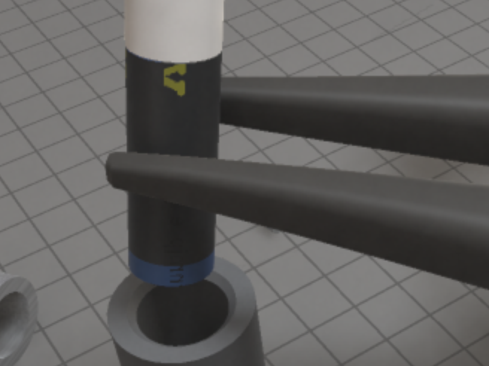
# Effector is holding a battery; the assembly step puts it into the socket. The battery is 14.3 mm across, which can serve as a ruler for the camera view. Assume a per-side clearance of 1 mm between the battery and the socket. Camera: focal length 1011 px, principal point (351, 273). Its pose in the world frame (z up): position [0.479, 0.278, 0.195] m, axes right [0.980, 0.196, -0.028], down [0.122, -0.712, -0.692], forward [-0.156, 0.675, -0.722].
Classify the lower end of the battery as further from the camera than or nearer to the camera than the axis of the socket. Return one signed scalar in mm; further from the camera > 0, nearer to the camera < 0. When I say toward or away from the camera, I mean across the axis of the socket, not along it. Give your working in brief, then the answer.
Tip at (171, 265), socket at (181, 305)
Gap along the axis ≈ 8.9 mm
Pushed straight in, it lands at (179, 300)
Its miss has a component of 5.0 px further from the camera
Scale that way ≈ 4.14 px/mm
Offset = 5.0 / 4.14 = 1.2 mm
Answer: 1.2
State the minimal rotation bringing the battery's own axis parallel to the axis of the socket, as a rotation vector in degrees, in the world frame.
[16, -5, 0]
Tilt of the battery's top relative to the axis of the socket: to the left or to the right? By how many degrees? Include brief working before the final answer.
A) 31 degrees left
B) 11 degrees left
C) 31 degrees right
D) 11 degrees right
Tip at (171, 265)
30 mm back along its center line: (173, 99)
If it were straight, that would be at (139, 124)
The difference has a component of 38.7 px to the right
At about 6.72 px/mm, that's 38.7 / 6.72 = 5.8 mm
Its top leans asin(5.8 / 30) = 11° that way, so its tip points to the left
Answer: D
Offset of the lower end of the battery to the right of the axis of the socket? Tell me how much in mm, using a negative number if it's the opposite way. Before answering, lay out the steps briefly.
Tip at (171, 265), socket at (181, 305)
Gap along the axis ≈ 8.9 mm
Pushed straight in, it lands at (179, 300)
Its miss has a component of 1.0 px to the left
Scale that way ≈ 5.79 px/mm
Offset = 1.0 / 5.79 = 0.2 mm
Answer: -0.2
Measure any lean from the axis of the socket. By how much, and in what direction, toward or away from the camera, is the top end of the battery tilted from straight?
12° away from the camera
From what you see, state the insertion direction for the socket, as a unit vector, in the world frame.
[0.00, 0.00, -1.00]
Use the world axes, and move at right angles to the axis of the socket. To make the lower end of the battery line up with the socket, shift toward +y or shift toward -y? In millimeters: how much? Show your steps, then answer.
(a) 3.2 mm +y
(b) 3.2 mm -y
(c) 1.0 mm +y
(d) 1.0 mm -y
Move to the right ≈ 0.2 mm, along [0.89, 0.46, 0.00]
Move further from the camera ≈ -1.2 mm, along [-0.46, 0.89, 0.00]
y: 0.2 × 0.46 + -1.2 × 0.89 = -1.0 mm
Answer: d
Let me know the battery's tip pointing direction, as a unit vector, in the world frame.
[-0.08, -0.27, -0.96]
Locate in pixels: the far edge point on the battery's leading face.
(165, 244)
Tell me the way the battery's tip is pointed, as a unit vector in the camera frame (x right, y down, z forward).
[-0.10, 0.85, 0.52]
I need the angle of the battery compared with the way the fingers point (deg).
90 degrees
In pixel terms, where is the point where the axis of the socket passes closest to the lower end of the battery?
(173, 270)
